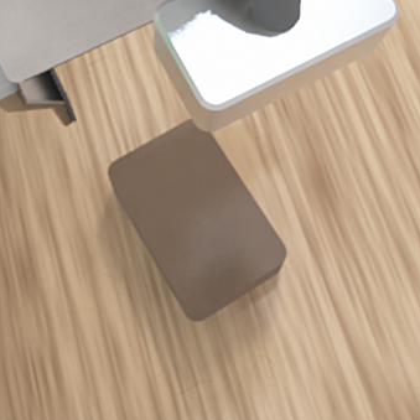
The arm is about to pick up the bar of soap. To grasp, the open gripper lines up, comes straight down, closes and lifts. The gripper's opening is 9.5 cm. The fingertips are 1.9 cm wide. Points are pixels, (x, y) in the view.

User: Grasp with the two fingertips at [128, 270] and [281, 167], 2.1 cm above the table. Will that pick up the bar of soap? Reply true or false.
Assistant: true
